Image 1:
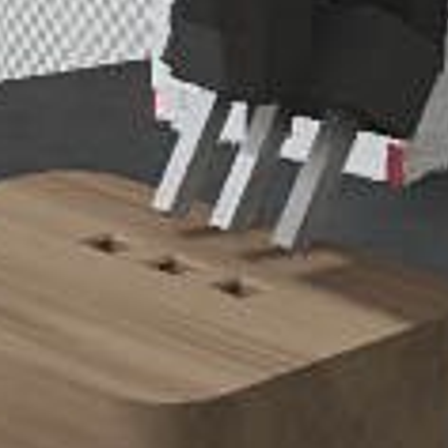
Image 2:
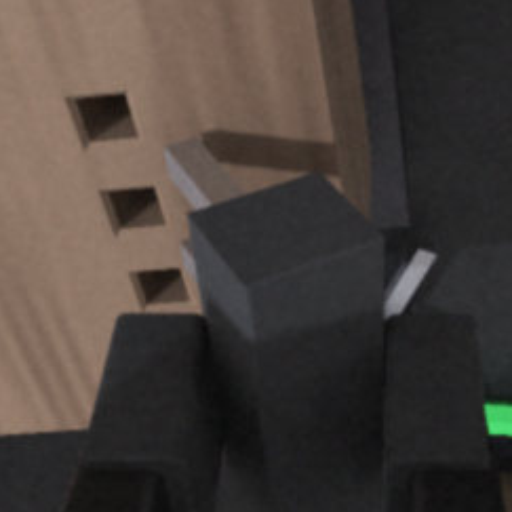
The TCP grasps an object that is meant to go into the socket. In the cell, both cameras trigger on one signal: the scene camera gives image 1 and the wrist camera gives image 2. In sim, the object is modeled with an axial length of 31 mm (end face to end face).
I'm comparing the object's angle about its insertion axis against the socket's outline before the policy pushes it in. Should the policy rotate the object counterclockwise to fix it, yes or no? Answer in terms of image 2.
Yes.

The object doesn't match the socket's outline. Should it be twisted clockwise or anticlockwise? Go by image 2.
anticlockwise

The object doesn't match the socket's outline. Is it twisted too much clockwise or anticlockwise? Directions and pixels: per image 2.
clockwise

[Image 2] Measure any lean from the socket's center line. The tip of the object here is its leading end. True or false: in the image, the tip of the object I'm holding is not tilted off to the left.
False

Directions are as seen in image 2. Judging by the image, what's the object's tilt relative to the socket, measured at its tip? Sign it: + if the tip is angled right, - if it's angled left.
-28°

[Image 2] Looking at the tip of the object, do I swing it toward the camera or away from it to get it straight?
Toward

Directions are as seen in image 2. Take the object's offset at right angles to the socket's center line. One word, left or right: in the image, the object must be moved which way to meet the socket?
left

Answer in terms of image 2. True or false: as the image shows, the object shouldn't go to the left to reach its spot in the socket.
False
